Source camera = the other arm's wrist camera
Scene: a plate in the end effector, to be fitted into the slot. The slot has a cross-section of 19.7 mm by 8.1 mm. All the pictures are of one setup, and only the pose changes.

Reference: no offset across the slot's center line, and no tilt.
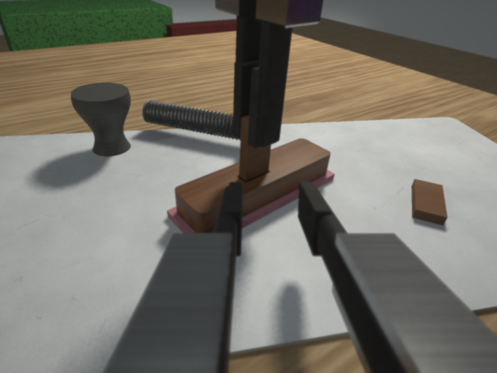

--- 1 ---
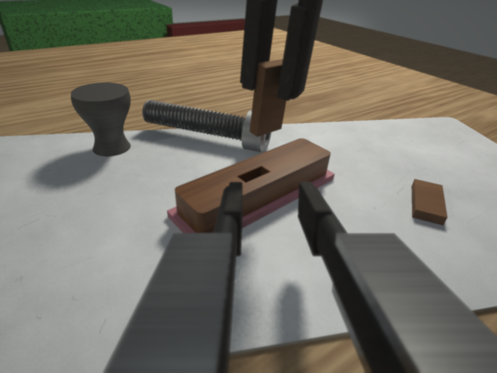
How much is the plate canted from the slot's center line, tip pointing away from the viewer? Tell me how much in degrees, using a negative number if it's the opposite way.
+3
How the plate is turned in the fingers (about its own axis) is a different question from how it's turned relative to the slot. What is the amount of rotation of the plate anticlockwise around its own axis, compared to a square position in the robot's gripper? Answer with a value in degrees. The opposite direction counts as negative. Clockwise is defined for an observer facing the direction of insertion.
-26

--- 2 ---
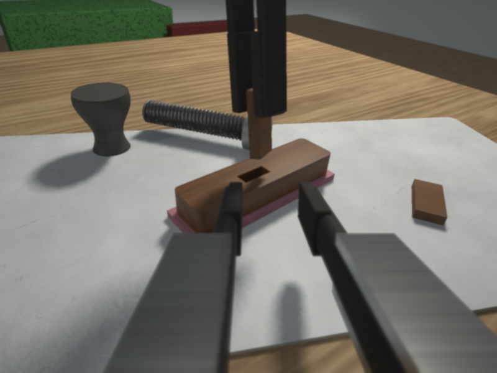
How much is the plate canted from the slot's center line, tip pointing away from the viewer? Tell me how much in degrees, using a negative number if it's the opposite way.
-11
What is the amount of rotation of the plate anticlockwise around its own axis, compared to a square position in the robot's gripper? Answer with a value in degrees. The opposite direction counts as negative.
+25

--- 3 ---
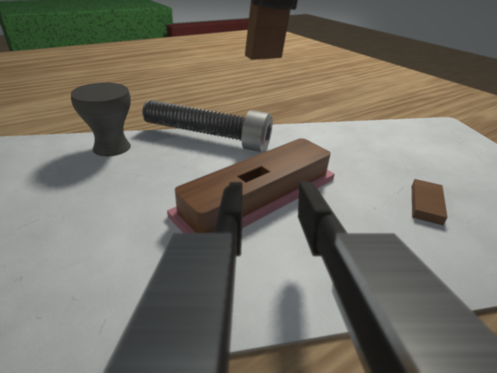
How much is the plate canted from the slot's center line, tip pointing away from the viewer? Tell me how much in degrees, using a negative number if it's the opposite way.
+3

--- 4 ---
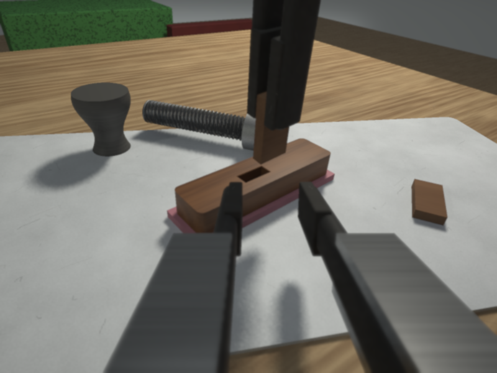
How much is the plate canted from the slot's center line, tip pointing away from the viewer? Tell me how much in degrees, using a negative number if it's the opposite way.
+7
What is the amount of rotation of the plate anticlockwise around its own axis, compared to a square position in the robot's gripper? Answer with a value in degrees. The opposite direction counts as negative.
0

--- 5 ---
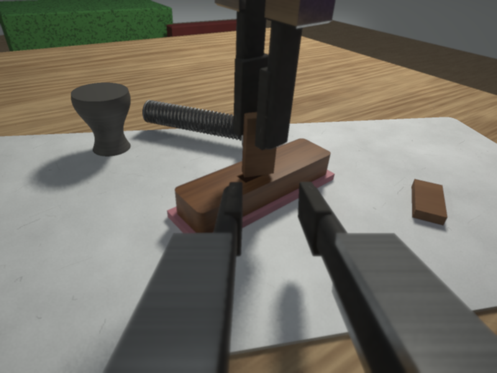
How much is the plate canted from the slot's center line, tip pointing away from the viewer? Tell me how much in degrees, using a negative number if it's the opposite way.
+2
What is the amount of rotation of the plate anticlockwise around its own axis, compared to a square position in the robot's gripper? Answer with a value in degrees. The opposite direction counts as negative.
-24

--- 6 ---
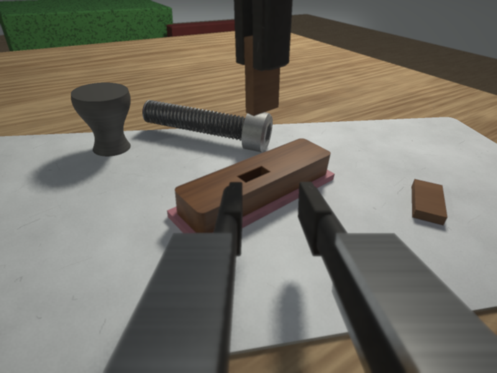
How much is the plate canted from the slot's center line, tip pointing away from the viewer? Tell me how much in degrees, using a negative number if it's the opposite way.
0
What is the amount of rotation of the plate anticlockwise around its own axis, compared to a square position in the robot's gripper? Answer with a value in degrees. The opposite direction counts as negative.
0

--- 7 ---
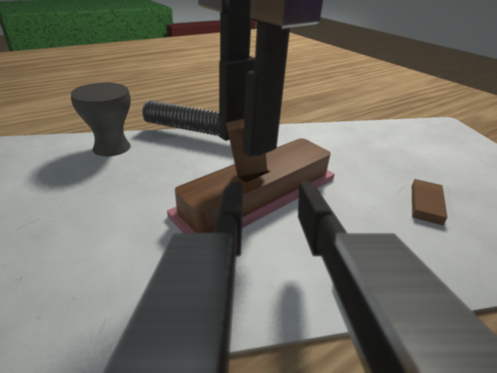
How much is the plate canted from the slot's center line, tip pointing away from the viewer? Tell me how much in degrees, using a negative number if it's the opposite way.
+19
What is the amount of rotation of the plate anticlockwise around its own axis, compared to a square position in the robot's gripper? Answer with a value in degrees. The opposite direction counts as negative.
-31
